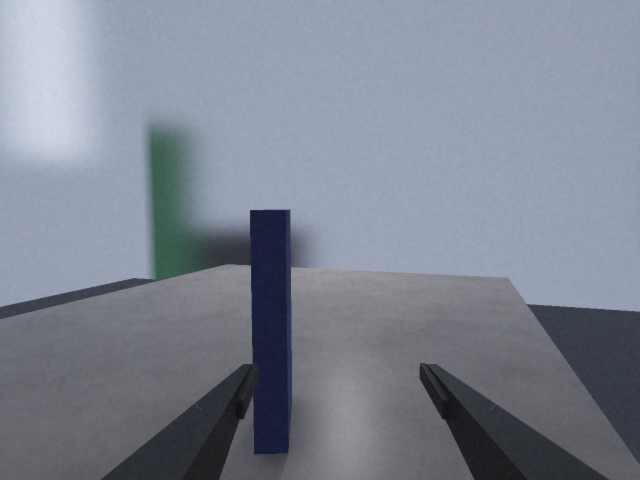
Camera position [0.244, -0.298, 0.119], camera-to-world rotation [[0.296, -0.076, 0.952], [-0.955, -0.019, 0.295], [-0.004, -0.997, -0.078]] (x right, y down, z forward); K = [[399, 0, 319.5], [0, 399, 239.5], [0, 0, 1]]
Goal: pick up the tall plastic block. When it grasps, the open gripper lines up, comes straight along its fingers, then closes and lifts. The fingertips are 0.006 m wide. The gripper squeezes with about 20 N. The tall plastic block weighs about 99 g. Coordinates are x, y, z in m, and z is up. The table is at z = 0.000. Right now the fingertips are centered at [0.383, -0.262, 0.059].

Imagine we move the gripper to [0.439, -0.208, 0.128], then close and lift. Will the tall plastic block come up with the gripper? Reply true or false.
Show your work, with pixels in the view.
Open fingertips: [212, 192] and [323, 191]
Their height above the table: 0.128 m
Way in: clear.
Between the pads: nothing. They close 0.006 m to the side of it.
Answer: false

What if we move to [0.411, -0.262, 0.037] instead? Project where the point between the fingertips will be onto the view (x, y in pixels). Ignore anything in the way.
[355, 394]

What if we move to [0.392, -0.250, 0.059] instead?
[315, 358]

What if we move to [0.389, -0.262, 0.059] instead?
[343, 364]

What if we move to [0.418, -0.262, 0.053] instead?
[358, 353]
